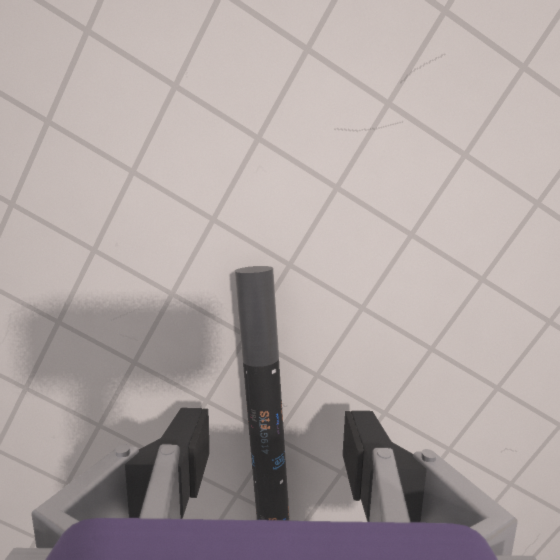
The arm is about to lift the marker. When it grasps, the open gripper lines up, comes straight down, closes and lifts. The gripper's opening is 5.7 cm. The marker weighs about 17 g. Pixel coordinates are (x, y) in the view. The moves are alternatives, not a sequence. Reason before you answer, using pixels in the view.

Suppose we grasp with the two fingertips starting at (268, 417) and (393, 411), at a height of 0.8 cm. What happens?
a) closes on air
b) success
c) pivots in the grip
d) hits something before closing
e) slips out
Way in: a finger hits the marker at (266, 449).
Answer: d

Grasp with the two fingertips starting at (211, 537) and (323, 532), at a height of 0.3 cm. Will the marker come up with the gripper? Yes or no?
Way in: clear.
The fingers overlap it by 1.3 cm from their tips.
Width at the pads: 1.5 cm
Once gripped, the pads press on it head-on.
Weight: about 17 g
Center of mass: (265, 419), 6.6 cm horizontally from the middle of where it's gripped
The pads can hold that.
Answer: Yes

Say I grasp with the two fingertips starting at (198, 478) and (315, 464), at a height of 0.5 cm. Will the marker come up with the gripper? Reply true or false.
Way in: clear.
The fingers overlap it by 1.1 cm from their tips.
Width at the pads: 1.8 cm
Once gripped, the pads press on it head-on.
Weight: about 17 g
Center of mass: (265, 419), 2.9 cm horizontally from the middle of where it's gripped
The pads can hold that.
Answer: true

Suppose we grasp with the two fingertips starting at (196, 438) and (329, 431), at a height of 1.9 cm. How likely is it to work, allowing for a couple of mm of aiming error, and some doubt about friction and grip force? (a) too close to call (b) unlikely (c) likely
Way in: clear.
Between the pads: nothing. They close 0.3 cm short of it.
Answer: b

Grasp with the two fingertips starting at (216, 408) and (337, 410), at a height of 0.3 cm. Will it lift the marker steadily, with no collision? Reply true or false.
Way in: clear.
The fingers overlap it by 1.3 cm from their tips.
Width at the pads: 1.5 cm
Once gripped, the pads press on it head-on.
Weight: about 17 g
Center of mass: (265, 419), 0.1 cm horizontally from the middle of where it's gripped
The pads can hold that.
Answer: true

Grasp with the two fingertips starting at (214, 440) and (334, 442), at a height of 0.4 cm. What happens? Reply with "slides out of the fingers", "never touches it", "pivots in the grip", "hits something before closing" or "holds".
Way in: clear.
The fingers overlap it by 1.2 cm from their tips.
Width at the pads: 1.7 cm
Once gripped, the pads press on it head-on.
Weight: about 17 g
Center of mass: (265, 419), 1.5 cm horizontally from the middle of where it's gripped
The pads can hold that.
Answer: holds

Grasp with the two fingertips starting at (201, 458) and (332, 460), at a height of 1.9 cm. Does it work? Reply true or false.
Way in: clear.
Between the pads: nothing. They close 0.2 cm short of it.
Answer: false

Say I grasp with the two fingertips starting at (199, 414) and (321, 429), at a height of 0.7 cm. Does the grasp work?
Way in: clear.
The fingers overlap it by 0.9 cm from their tips.
Width at the pads: 1.9 cm
Once gripped, the pads press on it head-on.
Weight: about 17 g
Center of mass: (265, 419), 0.3 cm horizontally from the middle of where it's gripped
The pads can hold that.
Answer: Yes
